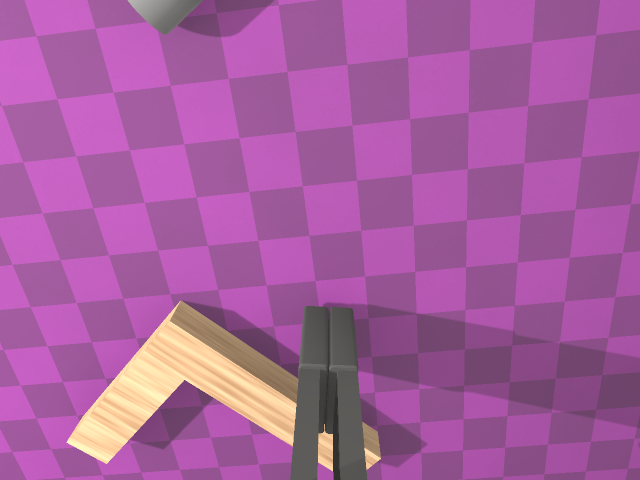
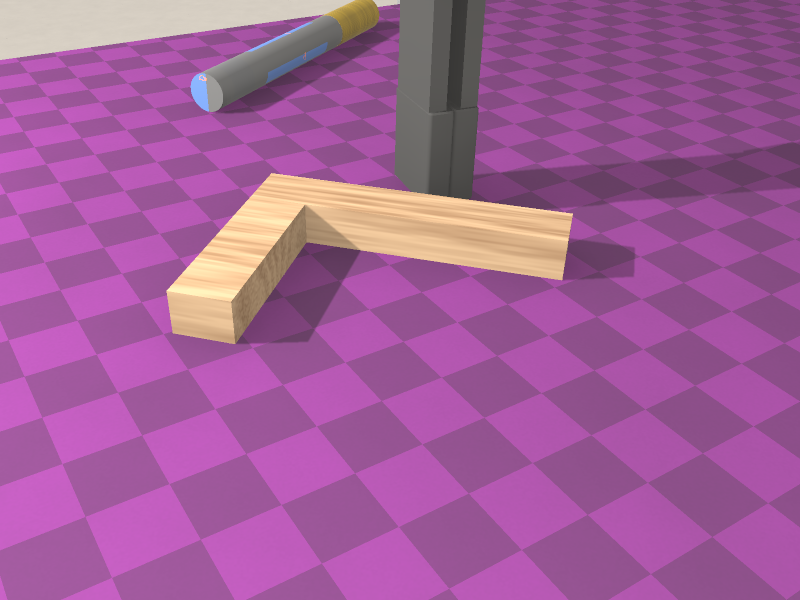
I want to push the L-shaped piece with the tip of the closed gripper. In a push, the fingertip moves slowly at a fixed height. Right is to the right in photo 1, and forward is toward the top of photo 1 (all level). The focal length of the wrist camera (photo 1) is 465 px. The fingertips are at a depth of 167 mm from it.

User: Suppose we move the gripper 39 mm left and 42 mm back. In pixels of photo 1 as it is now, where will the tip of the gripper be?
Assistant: (227, 423)

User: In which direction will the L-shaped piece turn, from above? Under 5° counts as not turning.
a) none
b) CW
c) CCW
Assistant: b

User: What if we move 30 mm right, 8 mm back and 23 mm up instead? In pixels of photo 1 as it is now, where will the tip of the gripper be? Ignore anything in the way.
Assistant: (421, 402)

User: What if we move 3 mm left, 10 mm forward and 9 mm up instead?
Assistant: (319, 328)

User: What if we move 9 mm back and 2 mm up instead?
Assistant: (326, 361)
